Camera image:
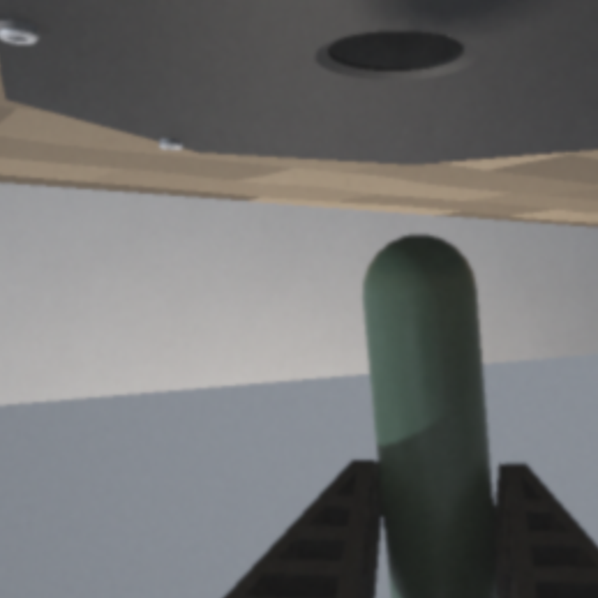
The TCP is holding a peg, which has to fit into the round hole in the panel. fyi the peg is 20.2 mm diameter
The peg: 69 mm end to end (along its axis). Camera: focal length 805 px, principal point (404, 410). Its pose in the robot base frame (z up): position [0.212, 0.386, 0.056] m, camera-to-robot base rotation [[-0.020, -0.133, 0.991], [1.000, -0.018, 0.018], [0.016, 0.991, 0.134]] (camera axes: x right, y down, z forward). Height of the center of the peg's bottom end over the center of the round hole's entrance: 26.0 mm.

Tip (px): (414, 235)
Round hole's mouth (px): (396, 57)
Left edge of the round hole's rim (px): (328, 59)
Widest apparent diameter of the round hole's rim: 137 px
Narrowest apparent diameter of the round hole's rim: 41 px
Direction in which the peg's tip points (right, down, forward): [-0.09, -0.99, -0.13]
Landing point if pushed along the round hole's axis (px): (412, 78)
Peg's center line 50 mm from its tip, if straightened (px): (418, 516)
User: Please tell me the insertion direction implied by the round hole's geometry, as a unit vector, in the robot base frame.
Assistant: [0.00, 0.00, -1.00]
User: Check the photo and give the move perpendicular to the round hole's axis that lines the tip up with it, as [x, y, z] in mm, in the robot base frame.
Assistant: [-11.6, -2.9, 0.0]
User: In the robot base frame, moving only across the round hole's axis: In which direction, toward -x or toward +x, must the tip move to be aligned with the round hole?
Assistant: -x
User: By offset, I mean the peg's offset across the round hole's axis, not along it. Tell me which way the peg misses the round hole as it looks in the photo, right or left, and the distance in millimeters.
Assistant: Right, 2.6 millimeters
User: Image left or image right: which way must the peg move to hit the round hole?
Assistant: Image left
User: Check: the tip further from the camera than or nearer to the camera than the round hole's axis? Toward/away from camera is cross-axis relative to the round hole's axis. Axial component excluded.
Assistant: Further
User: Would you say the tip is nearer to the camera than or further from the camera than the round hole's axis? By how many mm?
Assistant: Further, 11.7 mm
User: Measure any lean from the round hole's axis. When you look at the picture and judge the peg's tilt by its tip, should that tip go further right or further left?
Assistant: The tip should go further right.
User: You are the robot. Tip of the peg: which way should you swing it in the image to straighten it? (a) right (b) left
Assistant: a
